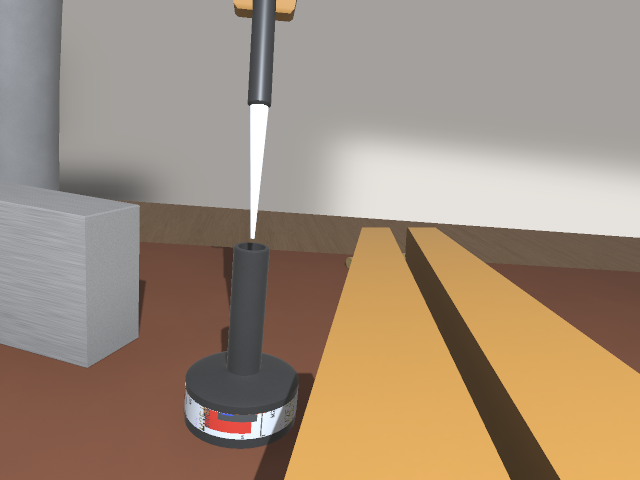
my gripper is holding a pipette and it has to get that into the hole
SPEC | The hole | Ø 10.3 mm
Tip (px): (252, 238)
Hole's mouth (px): (252, 246)
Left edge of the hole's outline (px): (238, 245)
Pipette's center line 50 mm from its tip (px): (259, 103)
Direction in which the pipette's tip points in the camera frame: [-0.04, 0.99, -0.10]
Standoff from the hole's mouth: 4.6 mm
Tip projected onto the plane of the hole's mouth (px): (251, 250)

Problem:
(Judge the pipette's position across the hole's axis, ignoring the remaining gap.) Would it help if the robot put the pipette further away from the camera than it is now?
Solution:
Yes

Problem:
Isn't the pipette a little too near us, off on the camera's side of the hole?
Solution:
Yes

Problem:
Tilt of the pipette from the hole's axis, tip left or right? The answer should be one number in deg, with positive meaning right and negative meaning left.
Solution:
1

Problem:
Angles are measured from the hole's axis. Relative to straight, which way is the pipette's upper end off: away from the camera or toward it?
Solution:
Its upper end is off away from the camera.

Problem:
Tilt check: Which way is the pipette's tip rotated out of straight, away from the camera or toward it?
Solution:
The tip is rotated 21° toward the camera.
